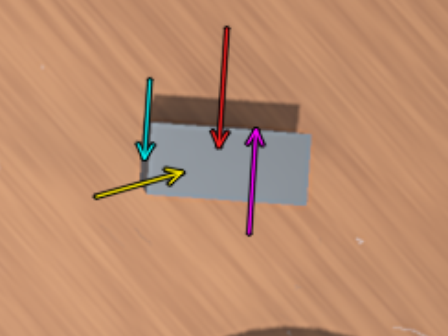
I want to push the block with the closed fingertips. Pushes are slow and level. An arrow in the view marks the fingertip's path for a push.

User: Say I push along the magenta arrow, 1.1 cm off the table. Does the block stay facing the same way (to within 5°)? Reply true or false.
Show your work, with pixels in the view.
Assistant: The push goes from (249, 233) to (256, 129).
In the view, it goes mostly up.
The center of mass is at (219, 160).
The push's line passes right of the center of mass.
Pushing up, right of the center of mass, turns it counterclockwise.
Answer: false
